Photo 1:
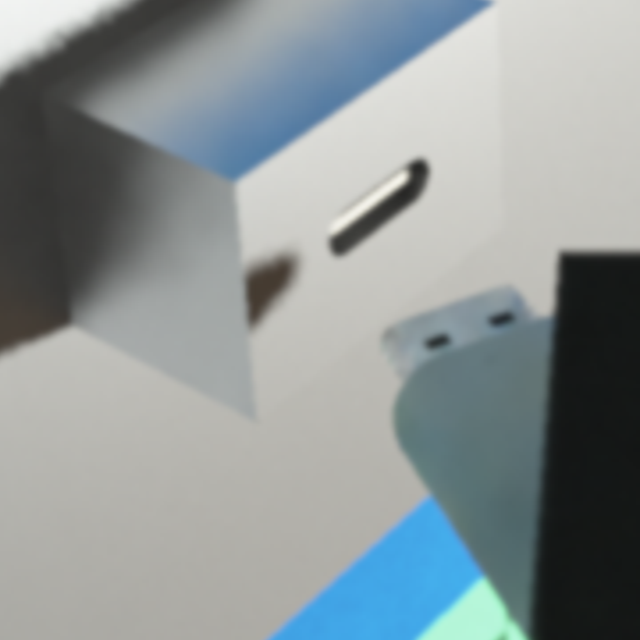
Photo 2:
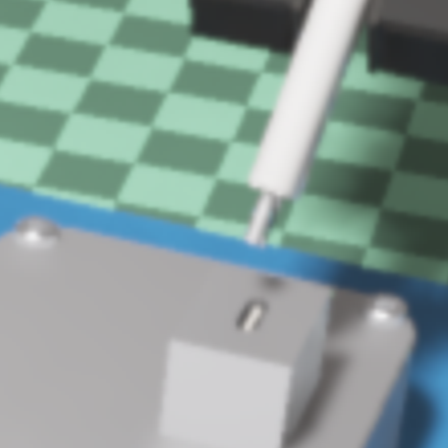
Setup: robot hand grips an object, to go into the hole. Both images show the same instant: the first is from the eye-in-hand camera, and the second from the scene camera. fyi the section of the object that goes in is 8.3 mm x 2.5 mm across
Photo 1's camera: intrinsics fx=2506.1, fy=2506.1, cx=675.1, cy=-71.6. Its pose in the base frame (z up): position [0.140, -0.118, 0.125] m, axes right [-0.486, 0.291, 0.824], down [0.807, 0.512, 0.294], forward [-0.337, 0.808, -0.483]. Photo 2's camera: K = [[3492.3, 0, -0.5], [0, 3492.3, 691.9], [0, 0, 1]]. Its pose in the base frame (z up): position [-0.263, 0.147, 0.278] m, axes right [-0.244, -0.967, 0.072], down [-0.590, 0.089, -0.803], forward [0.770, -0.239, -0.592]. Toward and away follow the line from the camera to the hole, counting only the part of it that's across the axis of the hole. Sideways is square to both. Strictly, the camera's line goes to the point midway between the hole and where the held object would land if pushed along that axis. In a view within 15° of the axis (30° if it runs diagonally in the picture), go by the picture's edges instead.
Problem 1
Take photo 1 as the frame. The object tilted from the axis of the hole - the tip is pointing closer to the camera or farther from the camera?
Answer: farther
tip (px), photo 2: (254, 243)
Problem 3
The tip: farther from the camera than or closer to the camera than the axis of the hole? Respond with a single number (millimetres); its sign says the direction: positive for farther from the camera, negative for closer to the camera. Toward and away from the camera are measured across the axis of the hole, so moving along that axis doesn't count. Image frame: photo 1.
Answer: -1.5
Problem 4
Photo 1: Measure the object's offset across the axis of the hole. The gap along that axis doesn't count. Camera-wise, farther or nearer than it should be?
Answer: Nearer
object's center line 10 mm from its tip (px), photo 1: (520, 413)
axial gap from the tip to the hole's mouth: 8.2 mm
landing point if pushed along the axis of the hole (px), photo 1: (336, 266)
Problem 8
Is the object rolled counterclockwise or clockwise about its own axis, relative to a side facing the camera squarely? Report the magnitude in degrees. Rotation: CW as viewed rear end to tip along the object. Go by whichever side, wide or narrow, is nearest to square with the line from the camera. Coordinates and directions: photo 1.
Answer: 22° clockwise
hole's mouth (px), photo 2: (252, 314)
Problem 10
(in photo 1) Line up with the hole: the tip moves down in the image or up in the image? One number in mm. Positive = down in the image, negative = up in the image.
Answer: -4.0
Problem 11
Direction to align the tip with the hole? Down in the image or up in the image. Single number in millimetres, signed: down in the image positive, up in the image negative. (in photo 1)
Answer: -4.0
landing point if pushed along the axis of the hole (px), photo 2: (247, 298)
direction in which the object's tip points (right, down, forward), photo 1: [-0.43, -0.34, 0.84]
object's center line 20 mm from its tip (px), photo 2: (308, 98)
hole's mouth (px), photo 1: (380, 206)
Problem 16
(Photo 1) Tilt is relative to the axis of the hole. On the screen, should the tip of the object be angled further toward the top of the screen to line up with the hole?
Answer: No
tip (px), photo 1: (451, 320)
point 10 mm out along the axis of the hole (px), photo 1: (520, 270)
